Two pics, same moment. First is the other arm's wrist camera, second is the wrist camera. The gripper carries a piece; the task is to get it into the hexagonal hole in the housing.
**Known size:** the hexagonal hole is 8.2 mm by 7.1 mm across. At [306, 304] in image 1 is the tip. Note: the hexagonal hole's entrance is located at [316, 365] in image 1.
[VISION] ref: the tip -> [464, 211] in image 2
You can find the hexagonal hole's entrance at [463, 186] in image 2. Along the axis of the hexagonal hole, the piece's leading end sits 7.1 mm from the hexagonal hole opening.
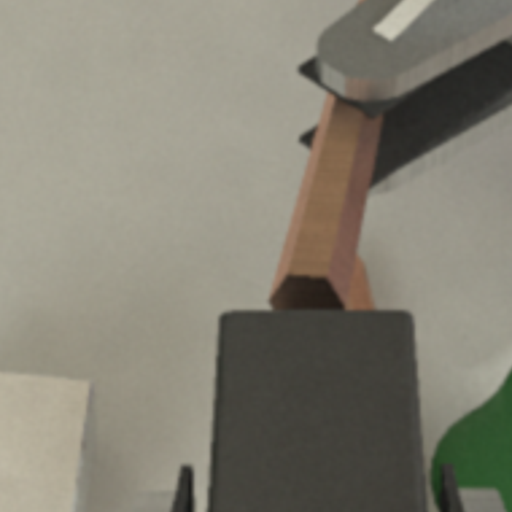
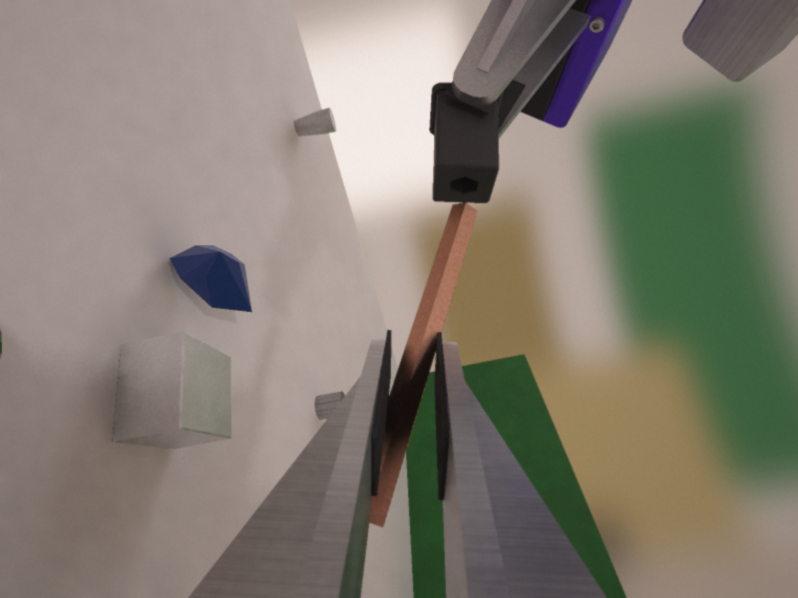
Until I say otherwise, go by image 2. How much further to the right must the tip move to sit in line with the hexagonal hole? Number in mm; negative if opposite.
-0.1
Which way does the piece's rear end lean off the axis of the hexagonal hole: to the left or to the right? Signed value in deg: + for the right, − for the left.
-14
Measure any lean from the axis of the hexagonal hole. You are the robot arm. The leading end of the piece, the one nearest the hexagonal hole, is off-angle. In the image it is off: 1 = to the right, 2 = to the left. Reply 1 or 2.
1
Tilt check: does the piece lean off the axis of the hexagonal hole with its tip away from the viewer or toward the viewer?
away
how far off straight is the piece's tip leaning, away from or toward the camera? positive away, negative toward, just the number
+9°
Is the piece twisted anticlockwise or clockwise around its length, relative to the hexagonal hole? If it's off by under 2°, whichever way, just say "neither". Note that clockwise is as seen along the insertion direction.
neither
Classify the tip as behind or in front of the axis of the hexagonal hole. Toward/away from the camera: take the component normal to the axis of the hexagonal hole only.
behind
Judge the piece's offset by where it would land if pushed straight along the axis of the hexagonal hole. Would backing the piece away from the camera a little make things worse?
Yes
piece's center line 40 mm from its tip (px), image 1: [350, 120]
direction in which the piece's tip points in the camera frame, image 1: [-0.15, 0.58, -0.80]
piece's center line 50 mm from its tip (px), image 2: [405, 396]
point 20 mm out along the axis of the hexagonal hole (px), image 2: [463, 256]
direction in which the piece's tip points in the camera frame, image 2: [0.30, -0.85, 0.44]
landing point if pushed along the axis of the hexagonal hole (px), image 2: [464, 187]
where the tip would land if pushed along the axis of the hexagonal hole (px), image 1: [306, 363]
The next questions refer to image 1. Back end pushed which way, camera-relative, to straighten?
Toward the camera.
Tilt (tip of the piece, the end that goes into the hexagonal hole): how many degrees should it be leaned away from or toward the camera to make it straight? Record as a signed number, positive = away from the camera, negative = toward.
15°
